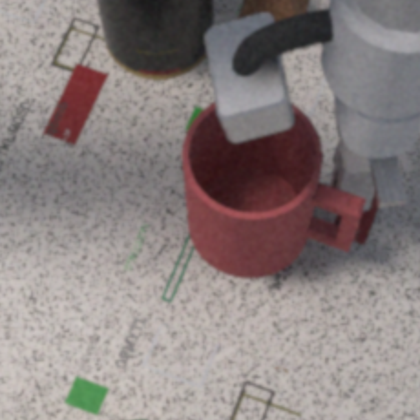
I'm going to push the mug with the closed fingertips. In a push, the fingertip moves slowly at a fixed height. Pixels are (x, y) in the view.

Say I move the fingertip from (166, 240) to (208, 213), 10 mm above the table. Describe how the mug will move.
It slides, and turns clockwise by about 15° (seen from above).
